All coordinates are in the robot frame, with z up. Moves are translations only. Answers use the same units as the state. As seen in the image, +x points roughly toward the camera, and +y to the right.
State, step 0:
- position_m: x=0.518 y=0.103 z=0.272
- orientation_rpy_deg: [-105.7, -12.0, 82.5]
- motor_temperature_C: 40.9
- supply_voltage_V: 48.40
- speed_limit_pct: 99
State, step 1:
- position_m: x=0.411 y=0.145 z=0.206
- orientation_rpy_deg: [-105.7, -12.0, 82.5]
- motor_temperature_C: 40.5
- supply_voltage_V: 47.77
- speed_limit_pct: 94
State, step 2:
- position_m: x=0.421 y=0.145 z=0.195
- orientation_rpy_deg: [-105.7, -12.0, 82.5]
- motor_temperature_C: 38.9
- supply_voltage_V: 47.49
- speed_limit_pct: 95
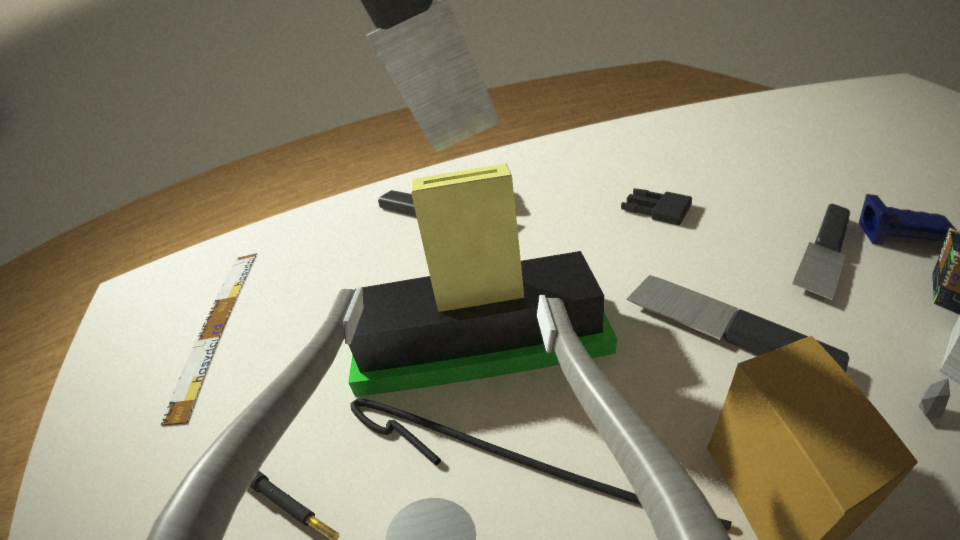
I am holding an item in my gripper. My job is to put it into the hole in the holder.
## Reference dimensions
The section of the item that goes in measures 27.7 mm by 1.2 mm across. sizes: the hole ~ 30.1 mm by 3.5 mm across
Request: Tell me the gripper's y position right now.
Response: 0.145
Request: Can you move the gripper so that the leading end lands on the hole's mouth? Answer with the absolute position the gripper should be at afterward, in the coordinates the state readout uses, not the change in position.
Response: x=0.421 y=0.140 z=0.179
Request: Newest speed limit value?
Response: 95%
